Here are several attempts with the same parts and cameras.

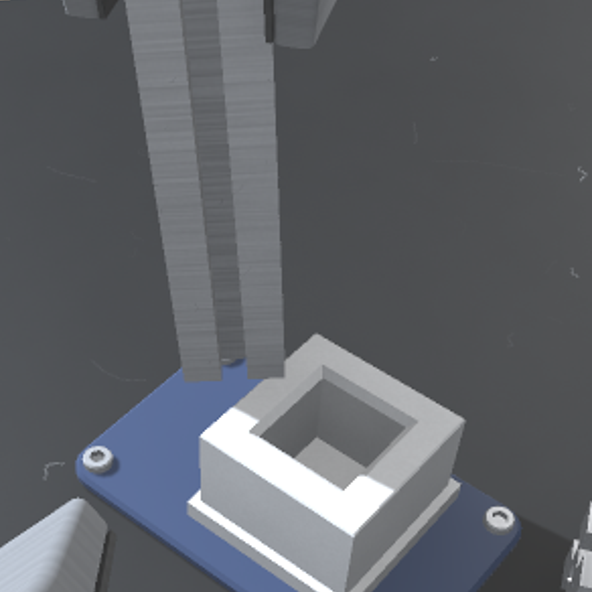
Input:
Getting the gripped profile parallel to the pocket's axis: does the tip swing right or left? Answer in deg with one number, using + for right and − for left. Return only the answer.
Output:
-4
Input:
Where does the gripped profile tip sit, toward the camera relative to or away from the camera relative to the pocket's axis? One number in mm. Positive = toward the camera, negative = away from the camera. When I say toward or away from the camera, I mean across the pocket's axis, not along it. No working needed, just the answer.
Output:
-19.7

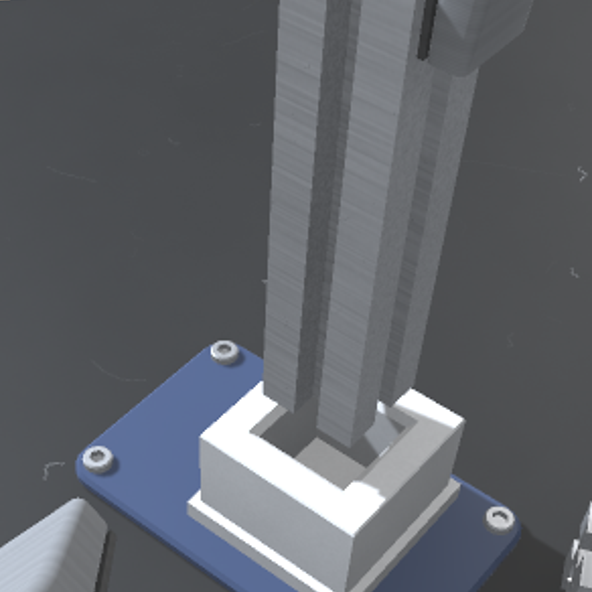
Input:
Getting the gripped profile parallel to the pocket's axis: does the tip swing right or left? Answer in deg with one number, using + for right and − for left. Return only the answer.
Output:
0
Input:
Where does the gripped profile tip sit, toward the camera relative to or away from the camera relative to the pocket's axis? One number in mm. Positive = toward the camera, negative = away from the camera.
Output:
0.0

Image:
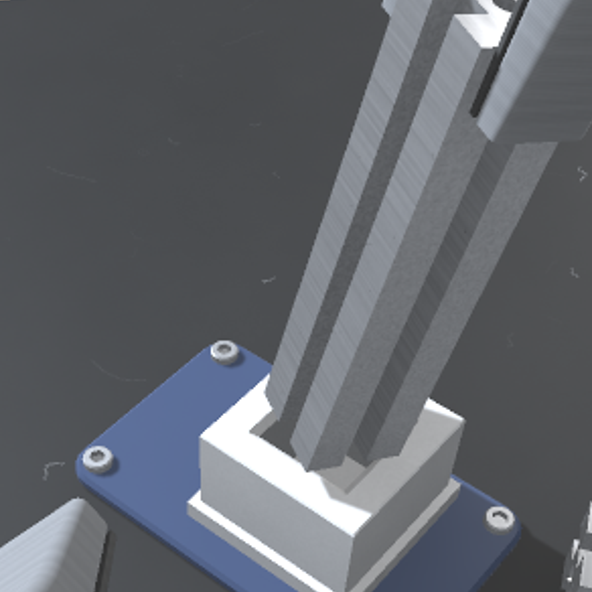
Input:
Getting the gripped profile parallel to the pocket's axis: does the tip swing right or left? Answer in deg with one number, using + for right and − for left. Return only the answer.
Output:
11
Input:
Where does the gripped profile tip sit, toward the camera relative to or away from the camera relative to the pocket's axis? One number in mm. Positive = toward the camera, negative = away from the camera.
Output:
1.7

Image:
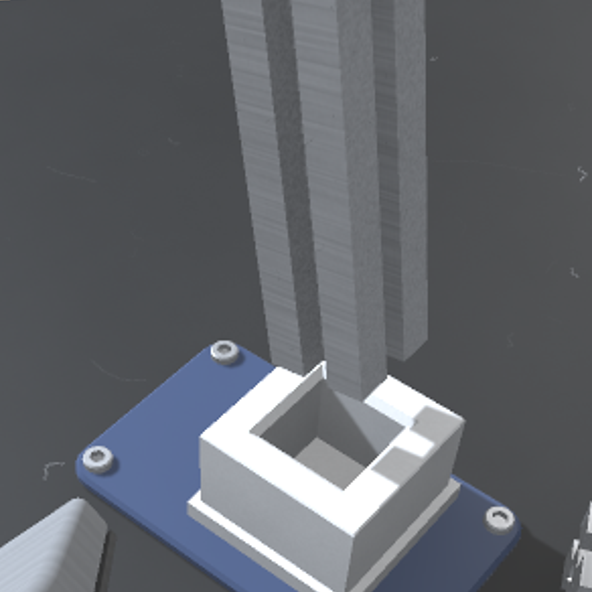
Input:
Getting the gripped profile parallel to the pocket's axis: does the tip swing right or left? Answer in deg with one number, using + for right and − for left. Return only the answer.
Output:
-9
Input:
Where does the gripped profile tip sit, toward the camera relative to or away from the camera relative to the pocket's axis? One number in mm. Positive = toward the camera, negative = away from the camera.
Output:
-2.4

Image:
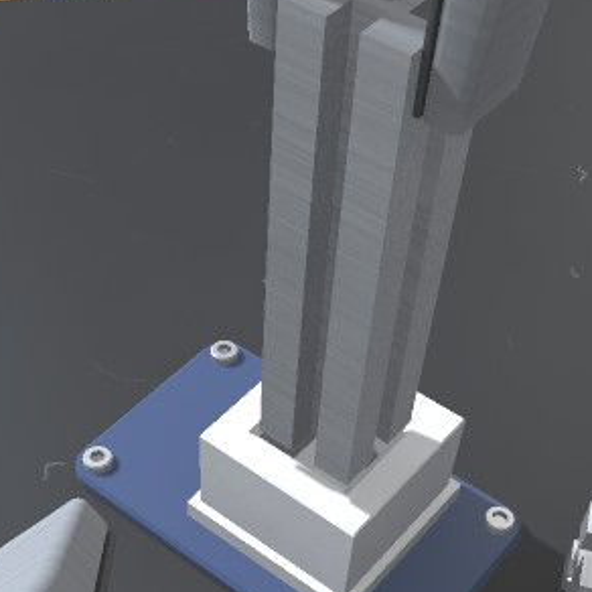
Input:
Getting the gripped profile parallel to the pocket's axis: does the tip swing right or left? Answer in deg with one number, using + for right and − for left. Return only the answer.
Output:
0
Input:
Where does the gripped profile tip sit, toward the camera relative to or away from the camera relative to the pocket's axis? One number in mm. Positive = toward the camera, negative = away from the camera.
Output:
4.9

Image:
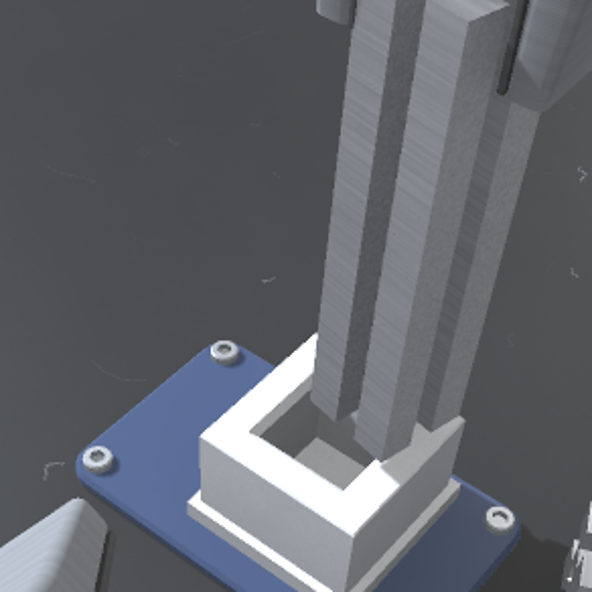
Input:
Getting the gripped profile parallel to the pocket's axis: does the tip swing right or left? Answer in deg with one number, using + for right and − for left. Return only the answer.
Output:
1
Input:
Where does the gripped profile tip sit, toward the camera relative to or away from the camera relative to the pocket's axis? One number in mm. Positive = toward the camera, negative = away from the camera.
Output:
-2.9

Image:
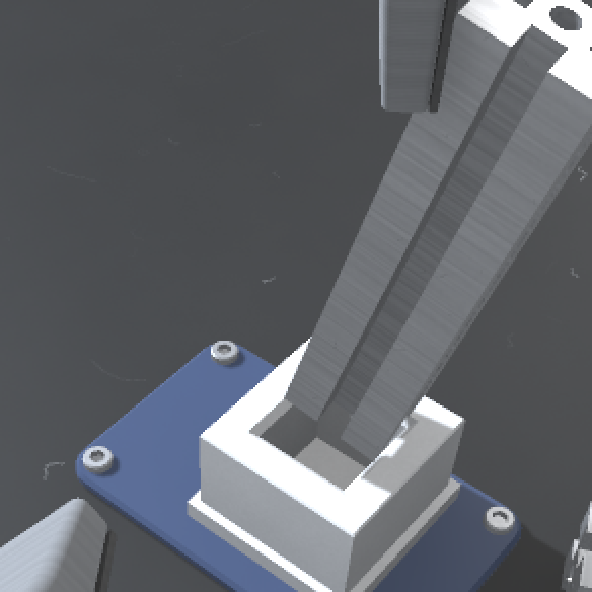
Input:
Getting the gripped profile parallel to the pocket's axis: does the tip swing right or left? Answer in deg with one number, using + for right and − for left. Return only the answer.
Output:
13
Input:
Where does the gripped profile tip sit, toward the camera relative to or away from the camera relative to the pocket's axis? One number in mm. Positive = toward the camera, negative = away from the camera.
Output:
0.3

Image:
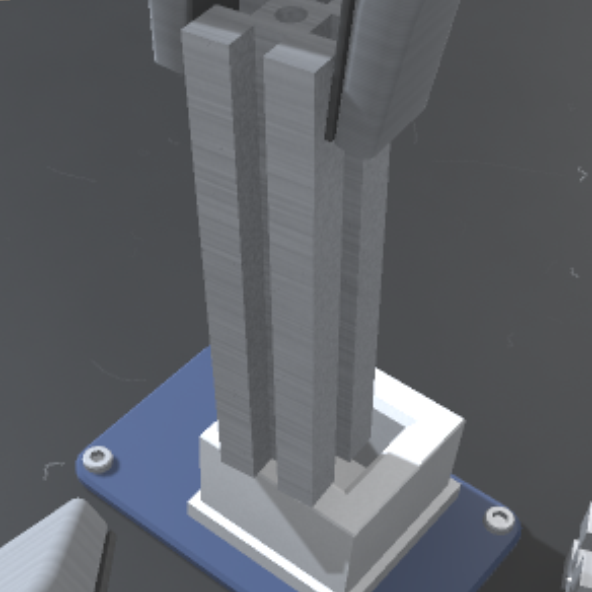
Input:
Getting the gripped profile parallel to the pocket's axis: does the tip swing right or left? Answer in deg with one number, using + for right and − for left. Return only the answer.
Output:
-4
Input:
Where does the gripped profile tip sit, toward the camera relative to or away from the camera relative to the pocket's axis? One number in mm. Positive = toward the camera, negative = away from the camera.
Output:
9.1
